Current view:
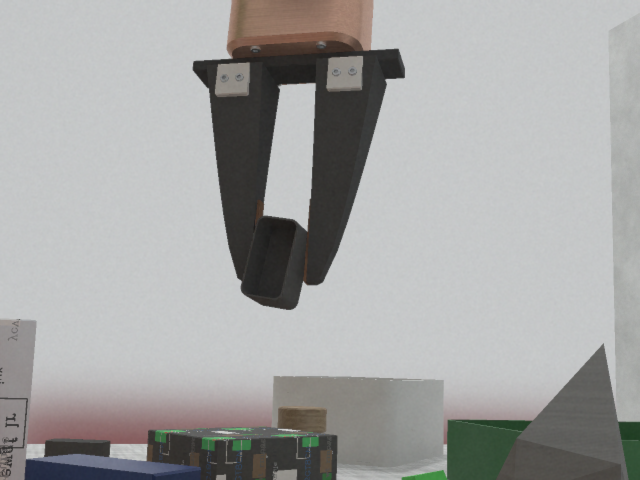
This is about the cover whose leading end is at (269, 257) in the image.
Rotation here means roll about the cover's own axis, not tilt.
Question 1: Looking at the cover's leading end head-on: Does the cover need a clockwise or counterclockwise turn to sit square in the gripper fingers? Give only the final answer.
counterclockwise
